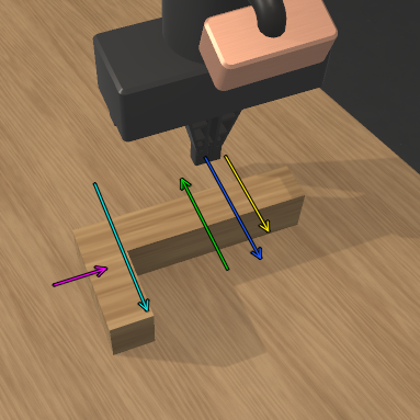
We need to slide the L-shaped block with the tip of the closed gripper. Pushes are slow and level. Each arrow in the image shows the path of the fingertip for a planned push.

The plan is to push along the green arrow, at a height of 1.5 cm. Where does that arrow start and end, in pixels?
From (227, 269) to (181, 179)

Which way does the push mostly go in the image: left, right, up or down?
up

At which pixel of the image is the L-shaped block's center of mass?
(173, 244)

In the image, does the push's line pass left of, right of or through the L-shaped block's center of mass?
Right of it

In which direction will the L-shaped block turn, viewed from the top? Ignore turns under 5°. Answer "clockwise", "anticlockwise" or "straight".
anticlockwise
